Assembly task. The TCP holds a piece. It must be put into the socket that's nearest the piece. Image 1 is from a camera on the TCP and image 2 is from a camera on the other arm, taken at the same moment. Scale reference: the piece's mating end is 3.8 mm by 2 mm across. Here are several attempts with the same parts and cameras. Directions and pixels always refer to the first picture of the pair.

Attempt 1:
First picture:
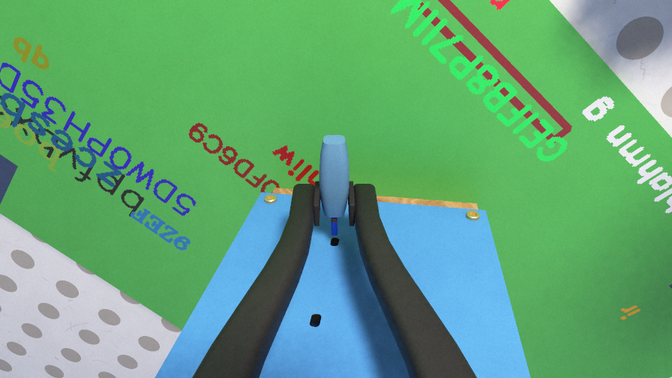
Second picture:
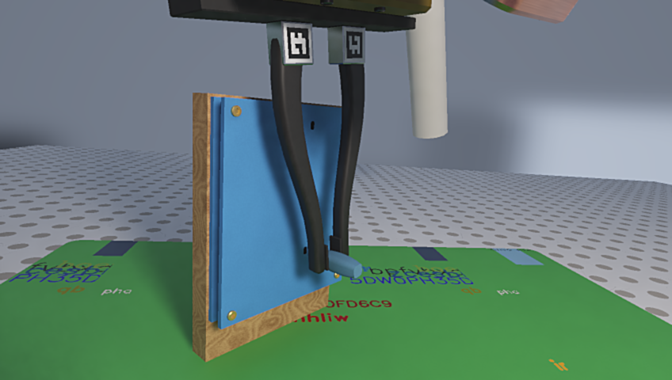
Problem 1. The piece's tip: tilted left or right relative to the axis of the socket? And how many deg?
0 deg

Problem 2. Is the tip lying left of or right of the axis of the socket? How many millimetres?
0 mm

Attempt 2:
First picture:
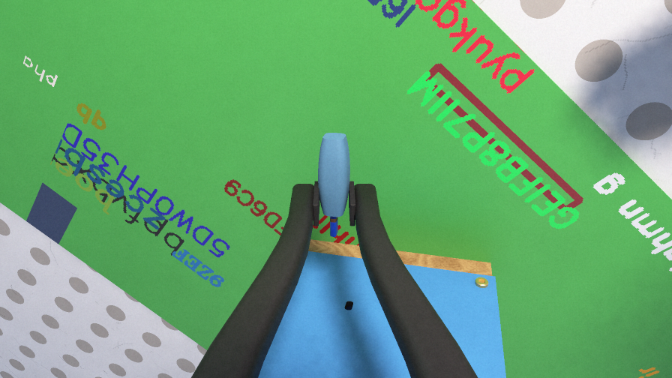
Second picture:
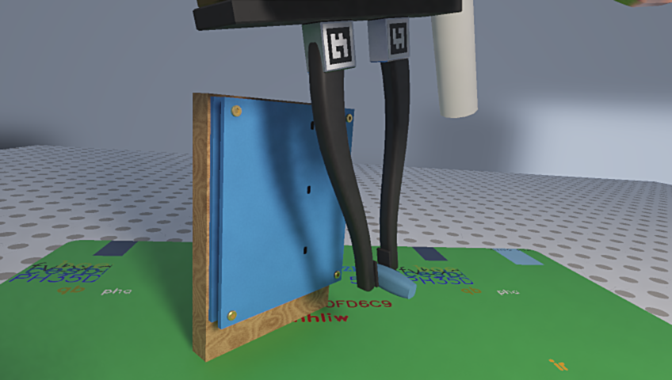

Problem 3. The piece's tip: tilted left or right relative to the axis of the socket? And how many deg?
Left, 2 deg

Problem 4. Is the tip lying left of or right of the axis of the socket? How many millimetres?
Left, 5 mm
